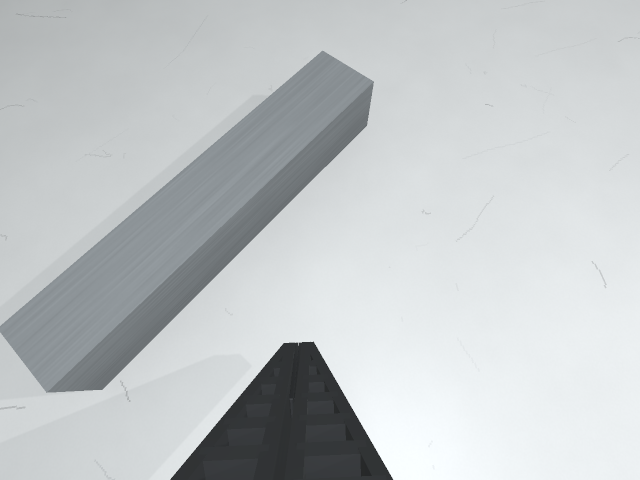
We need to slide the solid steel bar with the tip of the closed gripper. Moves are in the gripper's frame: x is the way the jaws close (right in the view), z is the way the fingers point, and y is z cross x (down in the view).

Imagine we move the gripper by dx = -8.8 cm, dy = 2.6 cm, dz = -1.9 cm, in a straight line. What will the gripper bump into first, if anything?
Nothing

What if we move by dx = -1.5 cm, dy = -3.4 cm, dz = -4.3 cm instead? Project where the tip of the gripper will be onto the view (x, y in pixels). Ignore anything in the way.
(214, 322)

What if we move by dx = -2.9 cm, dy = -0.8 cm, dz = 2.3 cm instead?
(234, 307)

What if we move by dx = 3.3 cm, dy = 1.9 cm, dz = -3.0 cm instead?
(406, 456)

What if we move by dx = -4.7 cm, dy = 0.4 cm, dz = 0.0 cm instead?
(176, 365)
